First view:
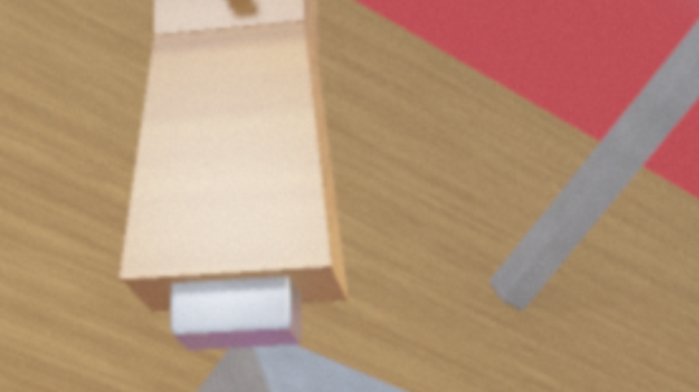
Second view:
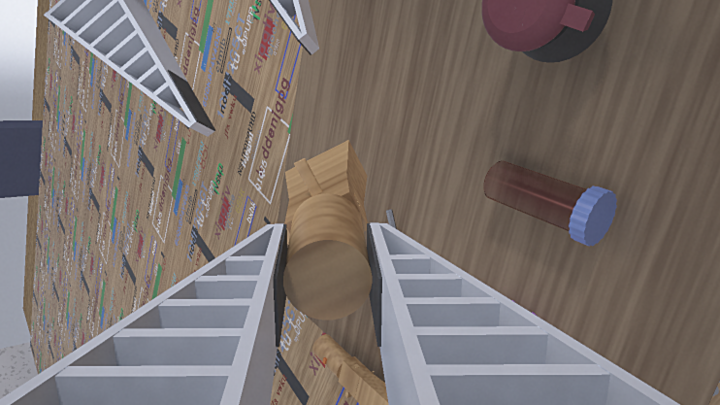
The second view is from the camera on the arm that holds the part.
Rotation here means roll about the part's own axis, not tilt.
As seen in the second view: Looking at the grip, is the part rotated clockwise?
no

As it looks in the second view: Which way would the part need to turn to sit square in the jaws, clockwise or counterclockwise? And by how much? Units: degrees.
clockwise, 27°

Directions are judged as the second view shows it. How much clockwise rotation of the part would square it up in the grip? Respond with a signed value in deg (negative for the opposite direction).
27
